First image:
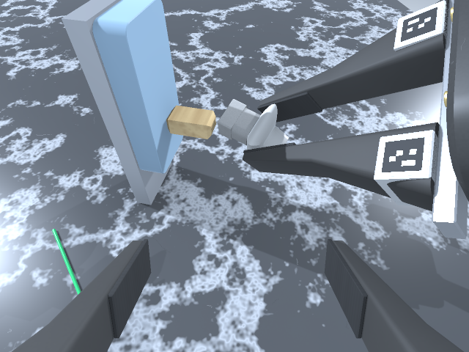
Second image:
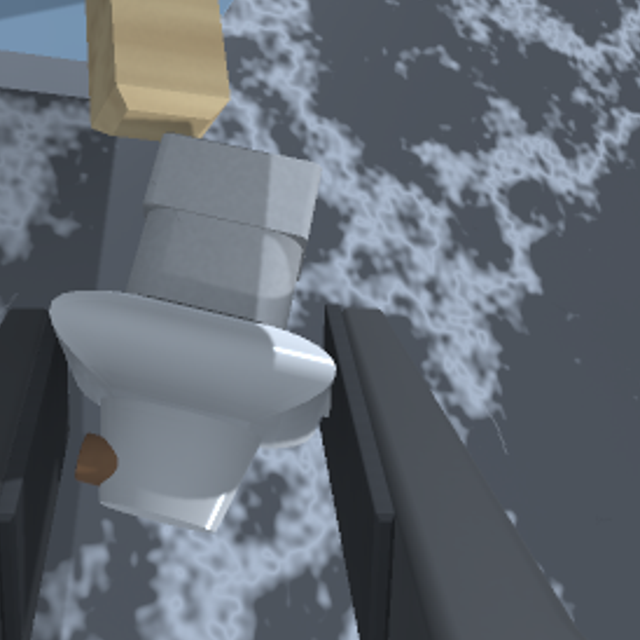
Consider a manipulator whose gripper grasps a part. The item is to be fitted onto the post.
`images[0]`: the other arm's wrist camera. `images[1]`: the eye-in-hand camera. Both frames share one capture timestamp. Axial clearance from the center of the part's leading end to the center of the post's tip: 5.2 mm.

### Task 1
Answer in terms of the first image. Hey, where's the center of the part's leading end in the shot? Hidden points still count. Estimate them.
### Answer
(226, 116)

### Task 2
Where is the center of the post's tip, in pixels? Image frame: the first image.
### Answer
(213, 125)

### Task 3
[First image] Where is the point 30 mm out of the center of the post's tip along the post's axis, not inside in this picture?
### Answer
(263, 132)

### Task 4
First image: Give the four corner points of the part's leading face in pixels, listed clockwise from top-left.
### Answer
(233, 97), (234, 111), (219, 134), (217, 122)

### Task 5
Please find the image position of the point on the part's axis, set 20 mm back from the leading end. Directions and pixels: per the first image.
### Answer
(254, 131)

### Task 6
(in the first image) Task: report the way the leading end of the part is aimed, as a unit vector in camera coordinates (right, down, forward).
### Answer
[-0.86, -0.47, 0.18]

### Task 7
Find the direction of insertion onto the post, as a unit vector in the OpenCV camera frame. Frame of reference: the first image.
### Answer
[-0.98, -0.17, 0.12]

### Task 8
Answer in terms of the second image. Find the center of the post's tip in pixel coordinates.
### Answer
(161, 127)

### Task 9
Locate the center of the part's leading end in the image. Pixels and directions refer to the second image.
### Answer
(240, 173)

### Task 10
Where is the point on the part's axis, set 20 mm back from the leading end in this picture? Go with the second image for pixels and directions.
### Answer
(201, 332)

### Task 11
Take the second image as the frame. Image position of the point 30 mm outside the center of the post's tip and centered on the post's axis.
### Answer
(181, 374)

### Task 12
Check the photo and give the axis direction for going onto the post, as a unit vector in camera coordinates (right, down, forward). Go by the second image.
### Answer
[-0.09, -0.84, 0.54]

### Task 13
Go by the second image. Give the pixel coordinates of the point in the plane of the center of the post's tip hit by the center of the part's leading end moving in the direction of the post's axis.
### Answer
(236, 135)

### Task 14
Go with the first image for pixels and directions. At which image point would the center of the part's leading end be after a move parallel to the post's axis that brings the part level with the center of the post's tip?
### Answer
(217, 115)

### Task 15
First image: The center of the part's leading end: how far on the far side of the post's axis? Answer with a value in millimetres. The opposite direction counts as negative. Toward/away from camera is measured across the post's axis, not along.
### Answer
7

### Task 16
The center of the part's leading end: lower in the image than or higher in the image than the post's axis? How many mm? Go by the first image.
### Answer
6 mm higher

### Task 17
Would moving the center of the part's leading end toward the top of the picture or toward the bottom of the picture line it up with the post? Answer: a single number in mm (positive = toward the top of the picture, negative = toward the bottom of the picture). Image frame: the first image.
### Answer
-6

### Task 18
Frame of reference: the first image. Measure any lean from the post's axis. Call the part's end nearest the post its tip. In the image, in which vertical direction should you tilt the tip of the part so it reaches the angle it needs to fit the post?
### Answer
Down

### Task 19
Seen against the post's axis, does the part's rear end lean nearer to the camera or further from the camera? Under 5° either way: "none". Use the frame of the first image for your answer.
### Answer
Nearer

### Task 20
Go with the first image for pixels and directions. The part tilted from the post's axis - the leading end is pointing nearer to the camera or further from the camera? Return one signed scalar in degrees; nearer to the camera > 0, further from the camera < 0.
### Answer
-7

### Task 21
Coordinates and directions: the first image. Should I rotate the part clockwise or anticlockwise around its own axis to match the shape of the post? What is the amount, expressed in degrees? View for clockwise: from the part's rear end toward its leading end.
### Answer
22° clockwise

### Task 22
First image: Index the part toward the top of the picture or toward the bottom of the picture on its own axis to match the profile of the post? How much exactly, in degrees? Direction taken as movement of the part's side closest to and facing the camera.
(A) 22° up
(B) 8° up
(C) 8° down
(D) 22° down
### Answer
A
